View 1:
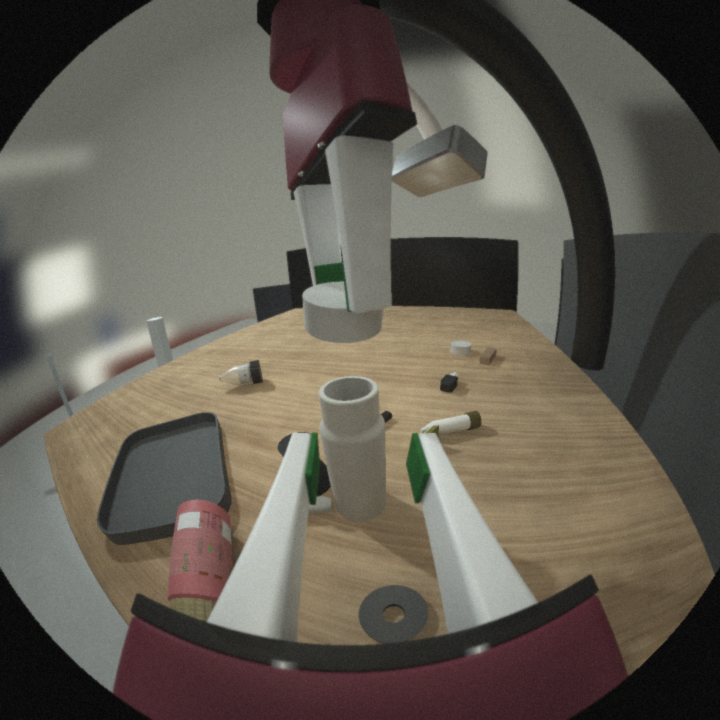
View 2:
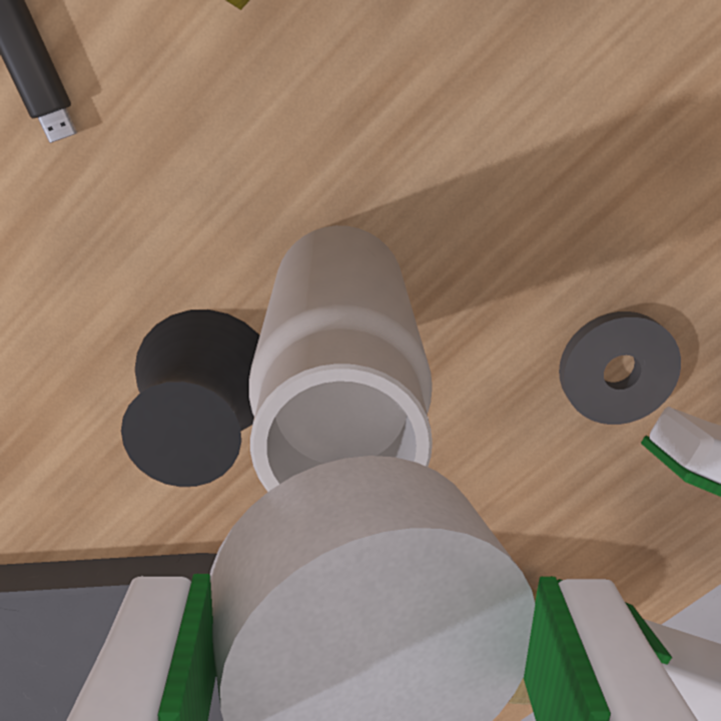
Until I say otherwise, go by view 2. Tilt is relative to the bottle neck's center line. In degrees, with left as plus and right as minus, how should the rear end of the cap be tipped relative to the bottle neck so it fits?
+14.2°

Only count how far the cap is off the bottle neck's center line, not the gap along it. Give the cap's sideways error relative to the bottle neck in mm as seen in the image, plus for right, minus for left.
+1.0 mm

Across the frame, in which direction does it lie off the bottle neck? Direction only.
right
